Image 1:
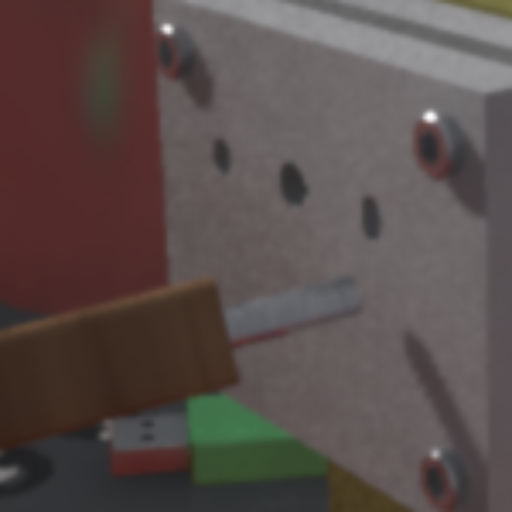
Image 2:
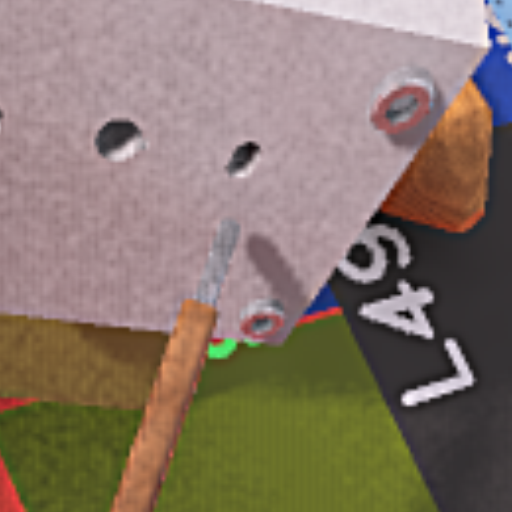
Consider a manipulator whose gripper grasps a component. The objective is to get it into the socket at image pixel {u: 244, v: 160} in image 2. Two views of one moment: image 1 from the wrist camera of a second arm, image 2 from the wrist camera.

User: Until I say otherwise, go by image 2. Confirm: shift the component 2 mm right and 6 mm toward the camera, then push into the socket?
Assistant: Not yet. Tilt the component's rear end 21 degrees right, pivoting on its tip. Roll it 11 degrees clockwise, as seen from its rear end. Then make that move, and push it straight in.
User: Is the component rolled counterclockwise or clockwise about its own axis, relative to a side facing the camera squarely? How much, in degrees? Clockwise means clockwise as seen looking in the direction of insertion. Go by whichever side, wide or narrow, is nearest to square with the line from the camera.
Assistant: Hard to tell from this view: somewhere between 4 degrees clockwise and 27 degrees counterclockwise. I'd look again from closer, or from another side.
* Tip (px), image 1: (356, 294)
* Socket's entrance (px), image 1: (370, 218)
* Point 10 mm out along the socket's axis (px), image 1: (275, 240)
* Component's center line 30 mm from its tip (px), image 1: (24, 383)
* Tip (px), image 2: (229, 230)
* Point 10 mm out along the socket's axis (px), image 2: (250, 245)
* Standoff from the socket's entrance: 2 mm
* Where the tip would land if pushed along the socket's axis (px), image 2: (227, 211)
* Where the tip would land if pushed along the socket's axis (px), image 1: (378, 288)
